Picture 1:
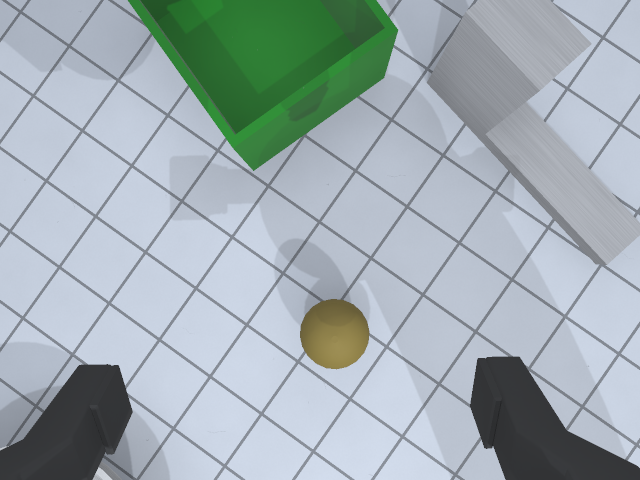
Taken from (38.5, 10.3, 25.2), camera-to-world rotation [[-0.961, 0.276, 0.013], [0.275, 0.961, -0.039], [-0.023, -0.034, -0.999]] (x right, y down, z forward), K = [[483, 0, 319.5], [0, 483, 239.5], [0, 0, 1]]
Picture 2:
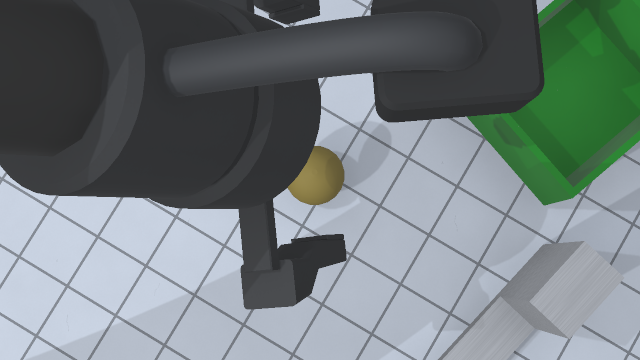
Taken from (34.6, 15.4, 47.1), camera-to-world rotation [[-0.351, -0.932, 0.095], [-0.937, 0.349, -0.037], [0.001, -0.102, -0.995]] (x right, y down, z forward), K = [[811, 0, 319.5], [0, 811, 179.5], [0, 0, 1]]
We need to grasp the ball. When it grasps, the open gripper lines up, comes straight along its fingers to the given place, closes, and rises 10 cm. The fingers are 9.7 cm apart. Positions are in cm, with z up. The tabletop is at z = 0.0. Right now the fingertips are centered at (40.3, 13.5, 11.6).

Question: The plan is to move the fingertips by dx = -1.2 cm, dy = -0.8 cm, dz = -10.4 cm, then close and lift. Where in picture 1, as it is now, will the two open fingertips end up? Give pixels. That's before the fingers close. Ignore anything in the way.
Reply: (233, 308) and (429, 304)

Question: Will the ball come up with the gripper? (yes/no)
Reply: yes
